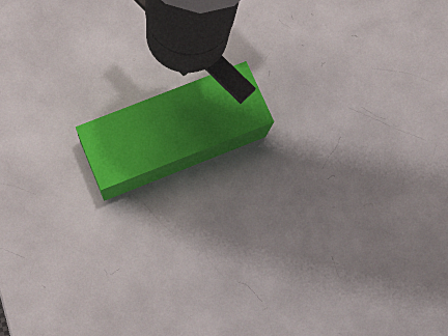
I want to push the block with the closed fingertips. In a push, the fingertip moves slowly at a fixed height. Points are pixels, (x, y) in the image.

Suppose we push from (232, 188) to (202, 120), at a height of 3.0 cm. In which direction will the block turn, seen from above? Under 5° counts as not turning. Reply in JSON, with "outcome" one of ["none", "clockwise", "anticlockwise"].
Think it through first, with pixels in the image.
In the image, it goes mostly up.
The center of mass is at (173, 132). Projected to the push's height, it's at (174, 128).
The push's line passes right of the center of mass.
Pushing up, right of the center of mass, turns it counterclockwise.
Answer: {"outcome": "anticlockwise"}
